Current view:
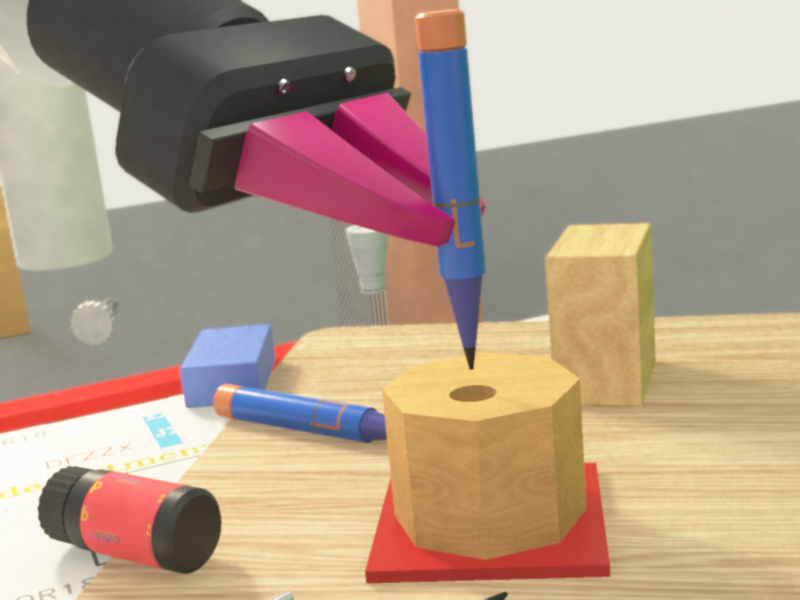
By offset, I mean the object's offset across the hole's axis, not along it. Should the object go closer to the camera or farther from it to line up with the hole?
Closer
